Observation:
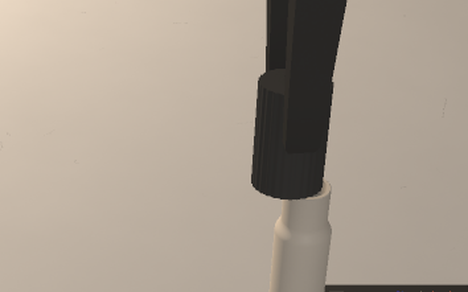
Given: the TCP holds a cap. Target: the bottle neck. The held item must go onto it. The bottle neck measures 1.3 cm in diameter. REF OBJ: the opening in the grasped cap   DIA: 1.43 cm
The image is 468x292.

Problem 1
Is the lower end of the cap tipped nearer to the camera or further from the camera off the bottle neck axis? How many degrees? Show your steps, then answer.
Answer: Lower end at [286, 183]
10 mm back along its center line: [289, 149]
If it were straight, that would be at [289, 152]
The difference has a component of 2.4 px further from the camera
At about 2.0 px/mm, that's 2.4 / 2.0 = 1.2 mm
Its top leans asin(1.2 / 10) = 7° that way, so its lower end points nearer to the camera
Final answer: 7° nearer

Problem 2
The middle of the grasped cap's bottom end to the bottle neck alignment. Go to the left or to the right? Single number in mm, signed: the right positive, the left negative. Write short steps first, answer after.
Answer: Lower end at [286, 183], bottle neck at [307, 186]
Gap along the axis ≈ 1.3 mm
Pushed straight on, it lands at [286, 187]
Its miss has a component of 21.2 px to the left
Scale that way ≈ 3.68 px/mm
Offset = 21.2 / 3.68 = 5.8 mm
Final answer: 5.8

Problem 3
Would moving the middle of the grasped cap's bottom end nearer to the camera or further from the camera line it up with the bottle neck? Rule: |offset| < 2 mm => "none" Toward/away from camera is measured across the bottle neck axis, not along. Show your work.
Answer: Lower end at [286, 183], bottle neck at [307, 186]
Gap along the axis ≈ 1.3 mm
Pushed straight on, it lands at [286, 187]
Its miss has a component of 2.6 px nearer to the camera
Scale that way ≈ 2.05 px/mm
Offset = 2.6 / 2.05 = 1.3 mm
Final answer: none
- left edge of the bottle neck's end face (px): [283, 184]
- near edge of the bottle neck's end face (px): [306, 199]
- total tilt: 7°
